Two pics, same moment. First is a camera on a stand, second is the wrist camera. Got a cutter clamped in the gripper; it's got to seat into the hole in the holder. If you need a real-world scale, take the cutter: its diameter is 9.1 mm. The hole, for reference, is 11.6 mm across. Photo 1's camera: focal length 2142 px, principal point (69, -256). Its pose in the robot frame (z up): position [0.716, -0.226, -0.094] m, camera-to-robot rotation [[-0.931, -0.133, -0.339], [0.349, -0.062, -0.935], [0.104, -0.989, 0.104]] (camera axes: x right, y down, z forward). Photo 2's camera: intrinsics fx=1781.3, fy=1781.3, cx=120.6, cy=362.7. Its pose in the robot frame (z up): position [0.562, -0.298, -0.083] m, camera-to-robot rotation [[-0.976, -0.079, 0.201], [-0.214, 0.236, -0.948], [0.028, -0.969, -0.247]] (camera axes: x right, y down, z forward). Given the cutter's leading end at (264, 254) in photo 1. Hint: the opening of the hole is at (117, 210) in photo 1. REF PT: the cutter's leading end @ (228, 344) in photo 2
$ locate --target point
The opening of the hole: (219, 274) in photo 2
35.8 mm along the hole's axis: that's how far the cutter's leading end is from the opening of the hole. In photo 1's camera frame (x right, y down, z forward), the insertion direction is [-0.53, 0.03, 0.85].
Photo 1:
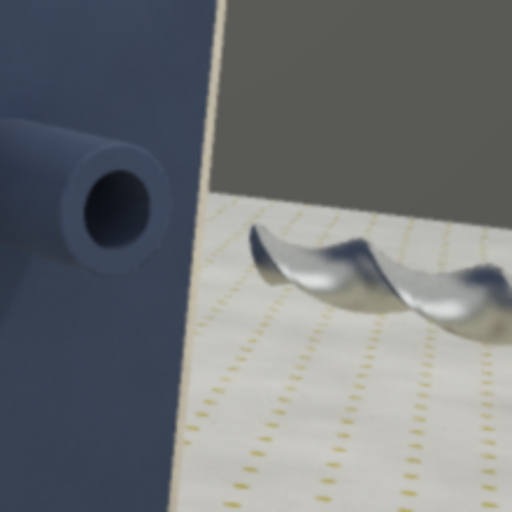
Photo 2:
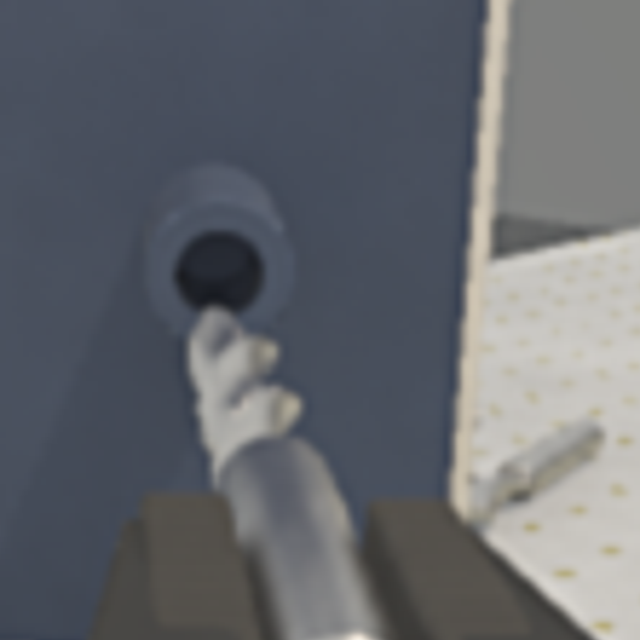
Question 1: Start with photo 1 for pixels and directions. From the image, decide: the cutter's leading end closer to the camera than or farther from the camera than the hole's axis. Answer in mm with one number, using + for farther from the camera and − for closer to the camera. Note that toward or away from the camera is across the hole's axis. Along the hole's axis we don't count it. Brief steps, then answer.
Leading end at (264, 254), hole at (117, 210)
Gap along the axis ≈ 35.8 mm
Pushed straight in, it lands at (115, 212)
Its miss has a component of 1.2 px closer to the camera
Scale that way ≈ 5.73 px/mm
Offset = 1.2 / 5.73 = 0.2 mm
Answer: -0.2

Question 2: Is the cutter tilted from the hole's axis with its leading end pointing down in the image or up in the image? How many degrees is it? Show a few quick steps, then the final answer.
Leading end at (264, 254)
30 mm back along its center line: (422, 289)
If it were straight, that would be at (417, 297)
The difference has a component of 9.1 px up in the image
At about 8.61 px/mm, that's 9.1 / 8.61 = 1.1 mm
Its tail end leans asin(1.1 / 30) = 2° that way, so its leading end points down in the image
Answer: down, 2°

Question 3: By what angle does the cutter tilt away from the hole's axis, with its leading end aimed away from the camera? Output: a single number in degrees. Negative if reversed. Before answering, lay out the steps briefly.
Leading end at (264, 254)
30 mm back along its center line: (422, 289)
If it were straight, that would be at (417, 297)
The difference has a component of 2.6 px farther from the camera
At about 6.39 px/mm, that's 2.6 / 6.39 = 0.4 mm
Its tail end leans asin(0.4 / 30) = 1° that way, so its leading end points closer to the camera
Answer: -1
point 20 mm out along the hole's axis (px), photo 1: (197, 232)
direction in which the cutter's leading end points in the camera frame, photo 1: [-0.55, 0.06, 0.84]
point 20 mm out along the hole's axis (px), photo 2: (225, 309)
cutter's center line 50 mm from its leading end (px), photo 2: (267, 473)
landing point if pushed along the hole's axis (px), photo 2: (217, 277)
